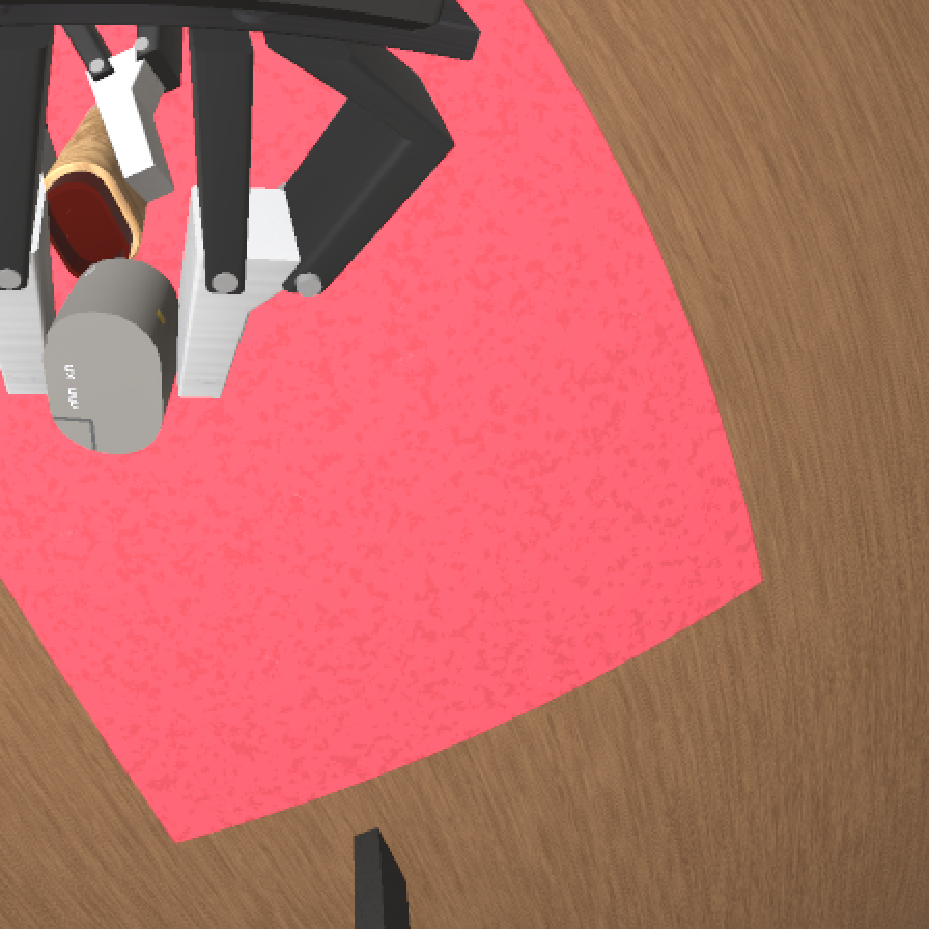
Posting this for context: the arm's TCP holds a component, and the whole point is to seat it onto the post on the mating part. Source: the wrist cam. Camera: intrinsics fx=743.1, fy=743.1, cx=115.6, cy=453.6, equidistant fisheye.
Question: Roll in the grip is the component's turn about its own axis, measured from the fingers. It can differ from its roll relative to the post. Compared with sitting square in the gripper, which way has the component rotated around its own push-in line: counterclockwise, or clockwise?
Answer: It has rotated counterclockwise, by 5 degrees.
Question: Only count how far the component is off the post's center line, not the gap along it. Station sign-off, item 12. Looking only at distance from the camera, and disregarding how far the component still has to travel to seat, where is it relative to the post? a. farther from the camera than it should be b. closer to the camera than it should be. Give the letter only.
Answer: a
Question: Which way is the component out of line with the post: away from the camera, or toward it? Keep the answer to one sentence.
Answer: It is out of line away from the camera.
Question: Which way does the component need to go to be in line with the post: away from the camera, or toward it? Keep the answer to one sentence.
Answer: It needs to go toward the camera.
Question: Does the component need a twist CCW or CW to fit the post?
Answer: It needs a 24° twist CCW.
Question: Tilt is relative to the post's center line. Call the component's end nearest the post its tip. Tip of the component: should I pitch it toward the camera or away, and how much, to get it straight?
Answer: Away, 5°
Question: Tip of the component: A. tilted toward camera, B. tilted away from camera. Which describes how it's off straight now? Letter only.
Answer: A
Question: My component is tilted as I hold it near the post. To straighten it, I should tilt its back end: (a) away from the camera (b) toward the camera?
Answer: b
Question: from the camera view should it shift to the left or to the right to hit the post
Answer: to the left
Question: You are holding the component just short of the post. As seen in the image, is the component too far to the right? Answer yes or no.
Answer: Yes
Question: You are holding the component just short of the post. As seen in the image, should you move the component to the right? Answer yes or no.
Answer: No
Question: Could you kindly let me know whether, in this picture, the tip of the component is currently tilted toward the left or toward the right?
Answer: The tip is tilted toward the right.
